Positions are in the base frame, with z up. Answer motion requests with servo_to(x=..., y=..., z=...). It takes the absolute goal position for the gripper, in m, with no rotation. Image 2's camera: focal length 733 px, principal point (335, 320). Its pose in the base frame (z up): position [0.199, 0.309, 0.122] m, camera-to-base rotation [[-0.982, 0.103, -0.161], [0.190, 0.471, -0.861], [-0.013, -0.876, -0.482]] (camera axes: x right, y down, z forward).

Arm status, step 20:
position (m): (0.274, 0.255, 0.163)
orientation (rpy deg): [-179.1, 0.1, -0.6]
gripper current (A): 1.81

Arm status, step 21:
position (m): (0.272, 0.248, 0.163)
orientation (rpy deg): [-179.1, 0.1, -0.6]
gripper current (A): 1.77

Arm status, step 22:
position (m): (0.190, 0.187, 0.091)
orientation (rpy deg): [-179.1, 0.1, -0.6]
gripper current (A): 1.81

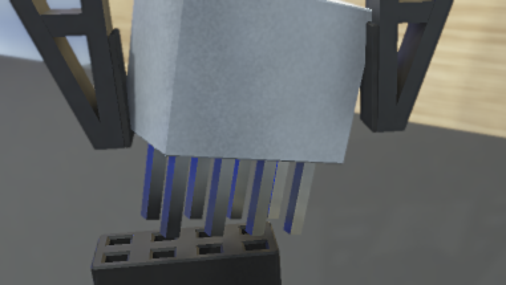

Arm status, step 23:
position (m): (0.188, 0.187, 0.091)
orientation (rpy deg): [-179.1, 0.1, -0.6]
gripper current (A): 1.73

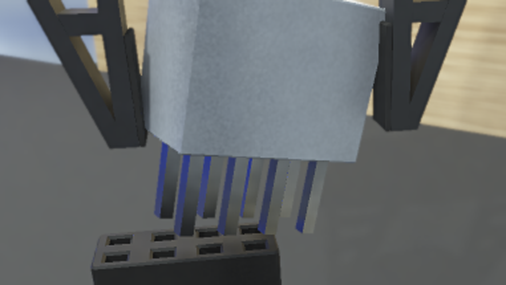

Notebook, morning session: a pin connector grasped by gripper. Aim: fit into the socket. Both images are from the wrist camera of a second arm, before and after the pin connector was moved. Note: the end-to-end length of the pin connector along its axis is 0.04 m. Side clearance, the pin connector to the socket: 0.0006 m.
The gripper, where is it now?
(0.188, 0.187, 0.091)
